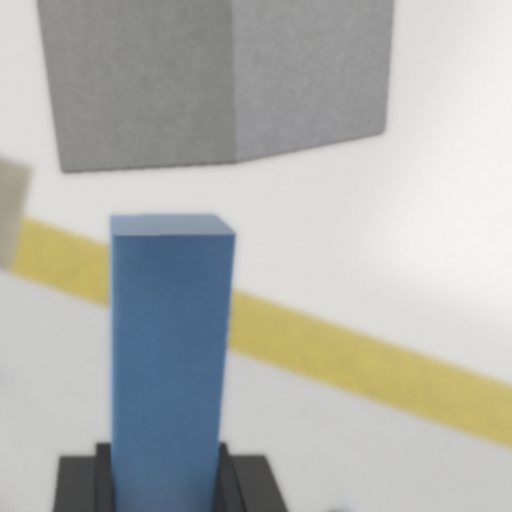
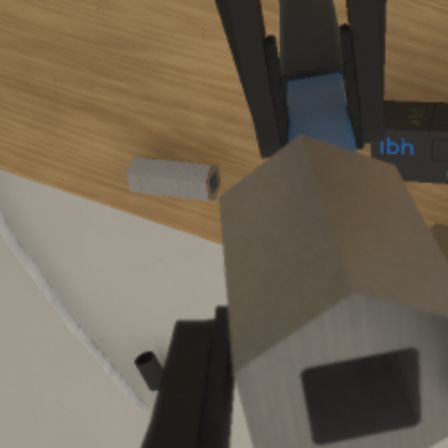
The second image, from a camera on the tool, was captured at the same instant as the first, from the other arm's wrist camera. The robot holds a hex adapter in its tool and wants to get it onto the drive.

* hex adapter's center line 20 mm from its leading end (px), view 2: [336, 303]

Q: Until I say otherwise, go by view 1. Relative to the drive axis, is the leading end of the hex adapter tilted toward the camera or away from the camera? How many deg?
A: 1 degree away

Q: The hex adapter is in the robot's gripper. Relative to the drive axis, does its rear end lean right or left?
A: left
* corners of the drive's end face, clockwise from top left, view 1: [108, 213], [216, 213], [238, 234], [112, 235]
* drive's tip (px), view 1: [168, 223]
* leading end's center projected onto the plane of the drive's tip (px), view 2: [311, 195]

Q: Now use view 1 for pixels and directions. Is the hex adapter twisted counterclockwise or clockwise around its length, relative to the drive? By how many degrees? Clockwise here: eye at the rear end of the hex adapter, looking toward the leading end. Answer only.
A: 2 degrees clockwise

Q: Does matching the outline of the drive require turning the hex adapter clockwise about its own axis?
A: no
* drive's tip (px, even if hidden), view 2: [332, 230]
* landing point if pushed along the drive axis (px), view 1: [203, 237]
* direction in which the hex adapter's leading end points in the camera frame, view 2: [-0.15, -0.59, 0.80]
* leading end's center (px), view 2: [313, 223]

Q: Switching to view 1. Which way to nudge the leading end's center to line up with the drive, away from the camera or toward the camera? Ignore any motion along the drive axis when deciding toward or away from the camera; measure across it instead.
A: away
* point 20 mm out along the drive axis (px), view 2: [341, 305]
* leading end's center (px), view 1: [208, 147]
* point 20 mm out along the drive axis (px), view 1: [176, 8]

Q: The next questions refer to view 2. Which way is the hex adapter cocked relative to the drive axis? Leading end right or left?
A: left

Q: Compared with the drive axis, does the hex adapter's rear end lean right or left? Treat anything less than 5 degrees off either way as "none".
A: right

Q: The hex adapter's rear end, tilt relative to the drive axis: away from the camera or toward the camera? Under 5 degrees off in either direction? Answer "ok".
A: ok

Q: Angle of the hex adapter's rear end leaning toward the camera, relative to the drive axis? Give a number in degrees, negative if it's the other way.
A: 0

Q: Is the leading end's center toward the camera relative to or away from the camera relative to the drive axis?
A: toward
